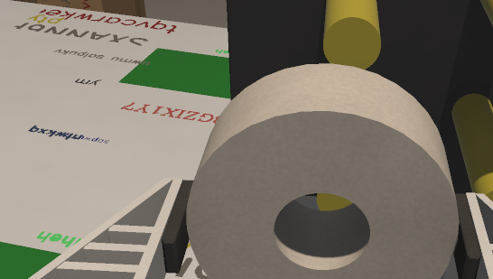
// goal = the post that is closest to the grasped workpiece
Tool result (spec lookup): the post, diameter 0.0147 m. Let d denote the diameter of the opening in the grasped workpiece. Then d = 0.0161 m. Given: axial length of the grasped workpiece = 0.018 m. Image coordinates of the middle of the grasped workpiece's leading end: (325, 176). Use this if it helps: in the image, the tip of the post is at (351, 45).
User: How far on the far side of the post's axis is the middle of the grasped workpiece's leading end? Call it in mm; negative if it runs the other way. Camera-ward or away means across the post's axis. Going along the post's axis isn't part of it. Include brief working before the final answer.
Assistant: Leading end at (325, 176), post at (351, 45)
Gap along the axis ≈ 56.4 mm
Pushed straight on, it lands at (331, 56)
Its miss has a component of 11.2 px further from the camera
Scale that way ≈ 3.74 px/mm
Offset = 11.2 / 3.74 = 3.0 mm
Answer: 3.0
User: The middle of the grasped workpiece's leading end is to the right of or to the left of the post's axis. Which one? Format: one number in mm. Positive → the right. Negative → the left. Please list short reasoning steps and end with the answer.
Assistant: Leading end at (325, 176), post at (351, 45)
Gap along the axis ≈ 56.4 mm
Pushed straight on, it lands at (331, 56)
Its miss has a component of 20.7 px to the left
Scale that way ≈ 3.93 px/mm
Offset = 20.7 / 3.93 = 5.3 mm
Answer: -5.3
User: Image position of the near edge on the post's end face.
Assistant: (352, 17)
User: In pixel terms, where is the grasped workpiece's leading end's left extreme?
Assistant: (206, 173)
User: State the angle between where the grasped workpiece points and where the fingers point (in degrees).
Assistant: 1°
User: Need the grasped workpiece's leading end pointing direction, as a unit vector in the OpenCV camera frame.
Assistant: [0.04, -0.58, 0.81]
